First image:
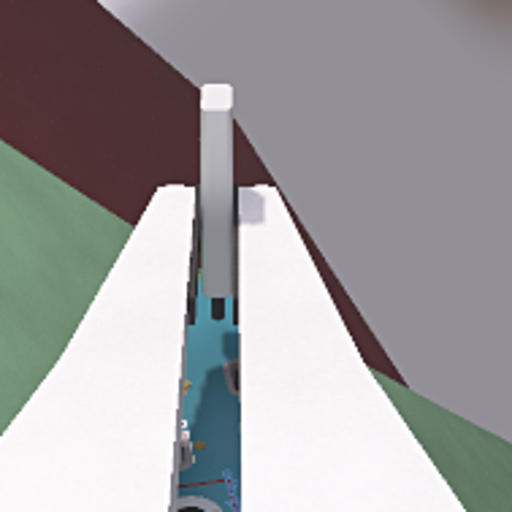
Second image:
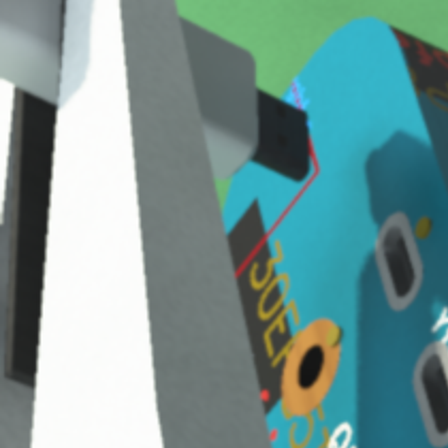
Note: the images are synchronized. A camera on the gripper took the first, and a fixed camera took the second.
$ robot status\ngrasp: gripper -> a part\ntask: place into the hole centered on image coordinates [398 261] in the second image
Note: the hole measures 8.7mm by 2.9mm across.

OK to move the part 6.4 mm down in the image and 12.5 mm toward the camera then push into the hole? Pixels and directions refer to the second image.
Not yet. Swing the part's back end 3° down in the image, pivoting on its tip. Roll it 11° counterclockwise, as seen from its back end. Then make that move, and push it straight in.
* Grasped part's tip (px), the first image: (218, 309)
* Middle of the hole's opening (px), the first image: (239, 377)
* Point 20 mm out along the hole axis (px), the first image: (235, 295)
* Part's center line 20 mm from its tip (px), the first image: (217, 223)
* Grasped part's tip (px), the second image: (303, 147)
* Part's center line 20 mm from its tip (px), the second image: (115, 57)
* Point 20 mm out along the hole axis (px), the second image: (207, 187)
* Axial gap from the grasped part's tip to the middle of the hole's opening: 6.5 mm
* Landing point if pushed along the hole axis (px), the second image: (361, 171)
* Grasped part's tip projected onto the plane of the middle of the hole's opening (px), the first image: (219, 334)
